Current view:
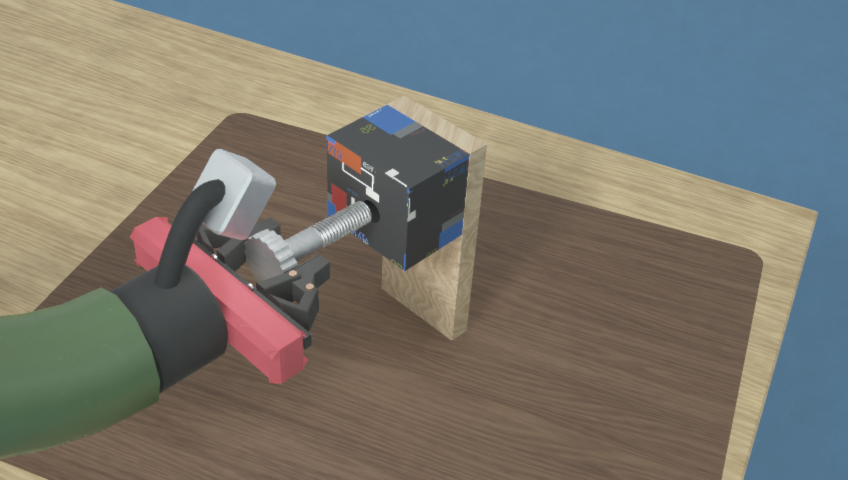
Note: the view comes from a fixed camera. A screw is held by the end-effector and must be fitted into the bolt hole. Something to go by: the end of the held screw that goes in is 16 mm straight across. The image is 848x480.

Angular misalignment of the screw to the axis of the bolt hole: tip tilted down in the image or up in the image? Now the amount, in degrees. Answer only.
down, 1 deg
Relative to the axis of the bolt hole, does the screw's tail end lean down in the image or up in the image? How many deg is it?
up, 1 deg
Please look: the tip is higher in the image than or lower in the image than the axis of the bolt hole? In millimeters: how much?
higher, 2 mm
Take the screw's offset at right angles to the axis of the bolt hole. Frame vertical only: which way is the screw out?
Toward the top
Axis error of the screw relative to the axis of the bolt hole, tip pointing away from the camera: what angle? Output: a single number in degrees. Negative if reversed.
2
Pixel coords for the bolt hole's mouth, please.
(371, 211)
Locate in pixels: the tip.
(363, 211)
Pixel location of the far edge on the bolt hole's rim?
(365, 214)
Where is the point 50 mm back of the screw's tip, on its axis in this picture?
(304, 244)
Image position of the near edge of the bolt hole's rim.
(377, 208)
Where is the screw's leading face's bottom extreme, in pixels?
(369, 221)
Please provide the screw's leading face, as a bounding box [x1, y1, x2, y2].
[356, 201, 371, 222]
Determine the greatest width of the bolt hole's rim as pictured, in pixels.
25 px
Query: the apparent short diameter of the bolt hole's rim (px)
13 px
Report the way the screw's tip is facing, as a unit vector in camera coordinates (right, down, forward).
[0.70, -0.41, 0.59]
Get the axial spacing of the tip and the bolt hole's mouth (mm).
5 mm
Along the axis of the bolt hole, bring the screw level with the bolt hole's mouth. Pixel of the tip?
(369, 208)
